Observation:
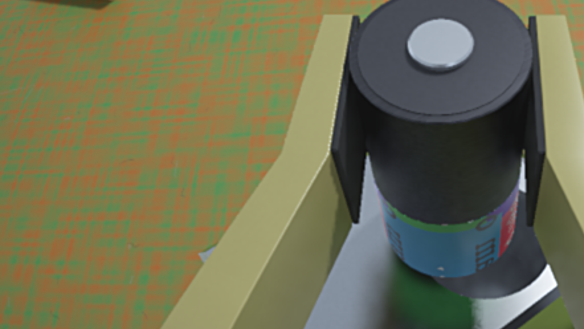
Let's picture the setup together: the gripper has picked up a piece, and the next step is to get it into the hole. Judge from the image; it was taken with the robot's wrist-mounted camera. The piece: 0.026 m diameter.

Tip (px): (449, 218)
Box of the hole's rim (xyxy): [417, 180, 553, 299]
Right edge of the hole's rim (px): (553, 236)
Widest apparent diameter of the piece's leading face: 130 px
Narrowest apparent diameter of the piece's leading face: 113 px
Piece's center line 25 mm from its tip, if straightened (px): (447, 142)
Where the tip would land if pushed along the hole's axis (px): (449, 226)
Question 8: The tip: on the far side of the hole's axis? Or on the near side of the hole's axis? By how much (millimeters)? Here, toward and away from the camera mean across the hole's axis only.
2.5 mm to the far side
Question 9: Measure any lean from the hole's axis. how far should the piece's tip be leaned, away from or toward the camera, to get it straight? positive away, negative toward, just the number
-3°
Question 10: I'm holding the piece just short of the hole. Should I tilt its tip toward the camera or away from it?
Toward the camera.
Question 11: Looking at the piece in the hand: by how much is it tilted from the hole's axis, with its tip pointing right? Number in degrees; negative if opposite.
0
